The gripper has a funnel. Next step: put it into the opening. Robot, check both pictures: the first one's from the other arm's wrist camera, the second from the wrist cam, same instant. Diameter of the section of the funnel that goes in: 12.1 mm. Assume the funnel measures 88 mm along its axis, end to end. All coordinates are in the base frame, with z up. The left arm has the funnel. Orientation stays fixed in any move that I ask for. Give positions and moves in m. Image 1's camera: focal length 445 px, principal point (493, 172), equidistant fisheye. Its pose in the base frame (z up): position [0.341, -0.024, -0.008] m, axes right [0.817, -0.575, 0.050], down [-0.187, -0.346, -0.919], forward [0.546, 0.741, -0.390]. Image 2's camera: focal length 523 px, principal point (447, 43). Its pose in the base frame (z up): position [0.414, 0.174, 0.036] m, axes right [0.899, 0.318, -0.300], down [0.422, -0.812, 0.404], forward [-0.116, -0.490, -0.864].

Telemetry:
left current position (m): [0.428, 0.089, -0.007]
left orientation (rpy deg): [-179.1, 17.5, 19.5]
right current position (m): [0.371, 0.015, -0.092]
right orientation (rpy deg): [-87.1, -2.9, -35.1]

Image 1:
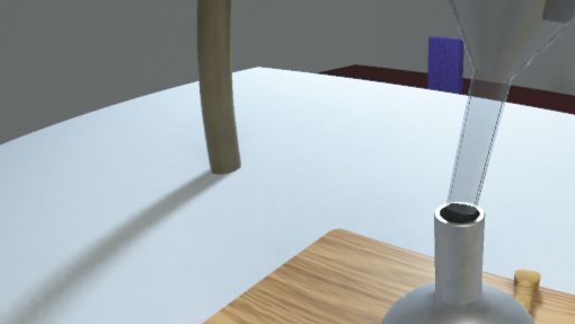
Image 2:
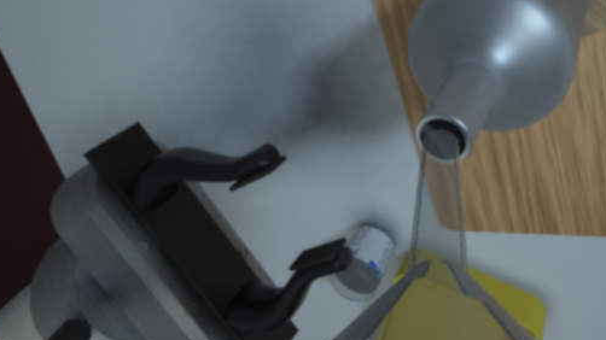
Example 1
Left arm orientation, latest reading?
[-179.1, 17.5, 19.5]
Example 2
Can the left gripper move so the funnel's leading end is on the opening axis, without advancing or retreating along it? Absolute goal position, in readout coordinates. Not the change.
[0.428, 0.090, -0.007]
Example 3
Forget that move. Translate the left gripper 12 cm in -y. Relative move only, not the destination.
[0.000, -0.120, 0.000]
